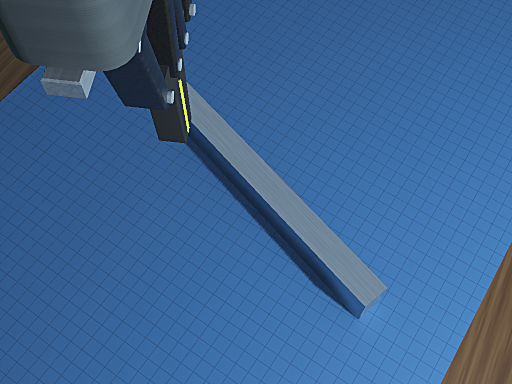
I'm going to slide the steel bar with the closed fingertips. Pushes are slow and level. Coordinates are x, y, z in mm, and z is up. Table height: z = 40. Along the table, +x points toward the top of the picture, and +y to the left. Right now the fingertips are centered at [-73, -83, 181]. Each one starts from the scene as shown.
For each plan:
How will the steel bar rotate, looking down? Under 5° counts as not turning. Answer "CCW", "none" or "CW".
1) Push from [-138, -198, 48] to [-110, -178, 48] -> none
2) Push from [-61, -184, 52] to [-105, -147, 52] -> CW
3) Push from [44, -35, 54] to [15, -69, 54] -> none
